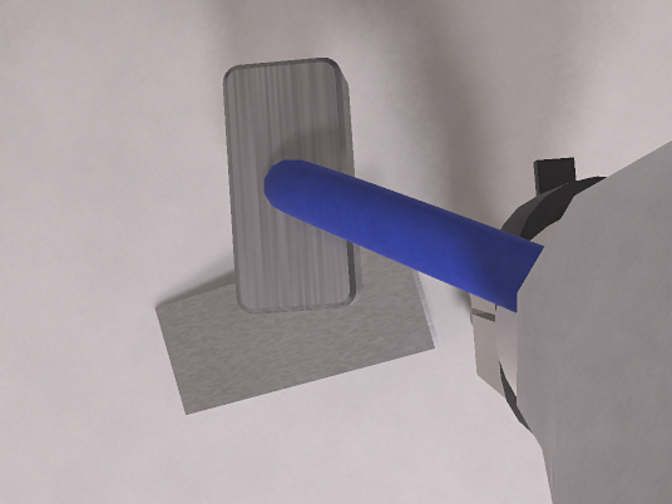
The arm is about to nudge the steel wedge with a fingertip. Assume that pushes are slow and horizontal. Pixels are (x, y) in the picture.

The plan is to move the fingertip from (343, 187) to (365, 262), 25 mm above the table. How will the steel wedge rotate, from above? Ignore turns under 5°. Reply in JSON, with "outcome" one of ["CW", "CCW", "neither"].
{"outcome": "CW"}
